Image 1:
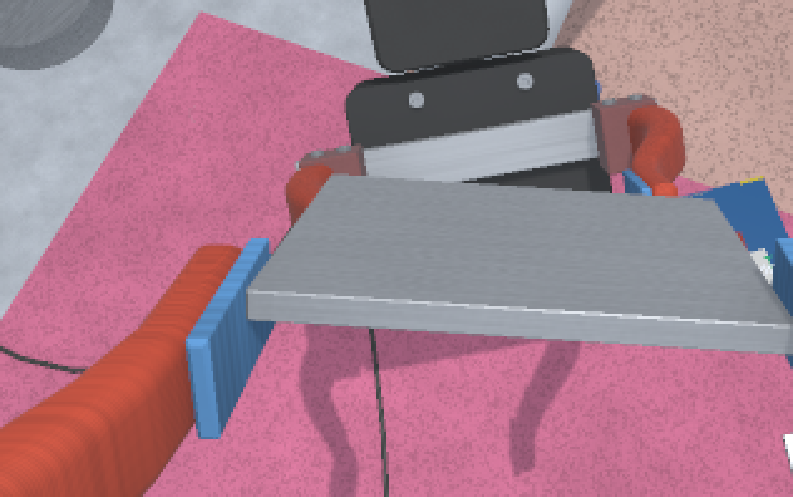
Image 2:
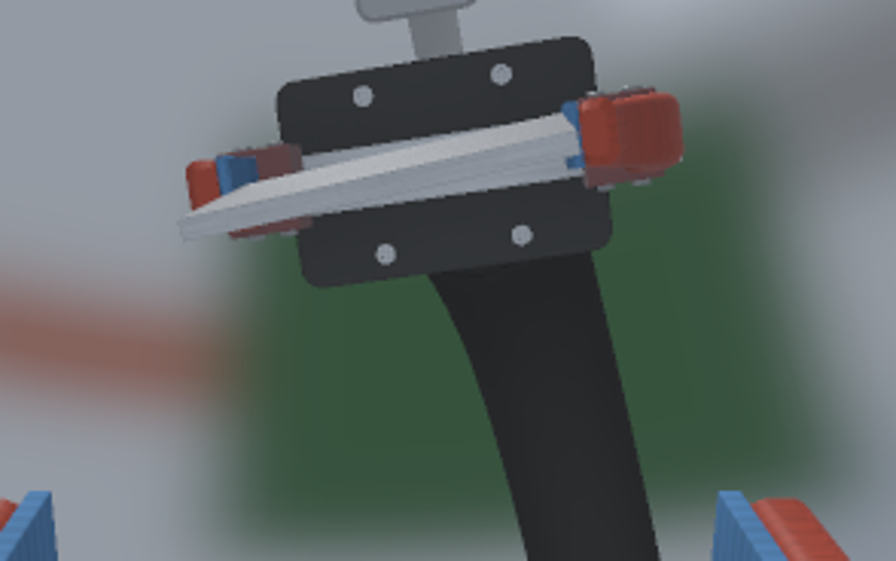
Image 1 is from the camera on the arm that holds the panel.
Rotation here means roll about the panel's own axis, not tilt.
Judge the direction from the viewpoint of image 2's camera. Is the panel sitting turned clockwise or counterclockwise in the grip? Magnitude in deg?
4.0° counterclockwise
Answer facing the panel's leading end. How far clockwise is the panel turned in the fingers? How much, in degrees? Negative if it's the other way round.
-4.0
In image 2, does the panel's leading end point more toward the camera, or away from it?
Toward
